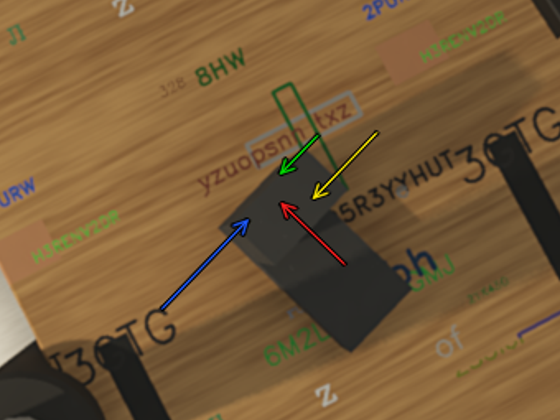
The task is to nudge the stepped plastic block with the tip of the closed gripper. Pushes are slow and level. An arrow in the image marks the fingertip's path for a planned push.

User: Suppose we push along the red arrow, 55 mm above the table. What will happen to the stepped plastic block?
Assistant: It slides along with almost no turn.
